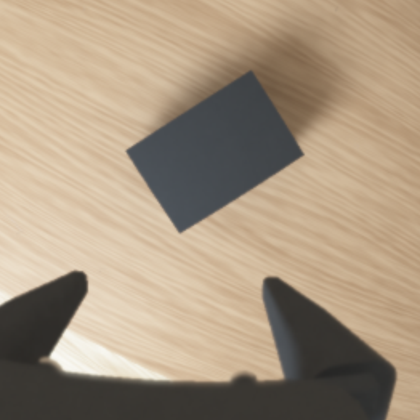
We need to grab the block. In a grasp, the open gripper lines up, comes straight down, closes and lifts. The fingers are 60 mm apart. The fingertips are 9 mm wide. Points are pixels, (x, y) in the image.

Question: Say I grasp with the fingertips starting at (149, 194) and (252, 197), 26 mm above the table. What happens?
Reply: It slips out as the fingers close.
